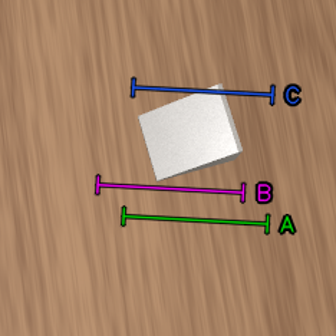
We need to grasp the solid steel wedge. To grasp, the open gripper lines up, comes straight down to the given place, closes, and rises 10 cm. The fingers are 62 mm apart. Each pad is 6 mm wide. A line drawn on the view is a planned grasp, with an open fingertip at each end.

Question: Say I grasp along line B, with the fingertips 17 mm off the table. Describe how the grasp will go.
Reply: The fingers miss it, and close on air.
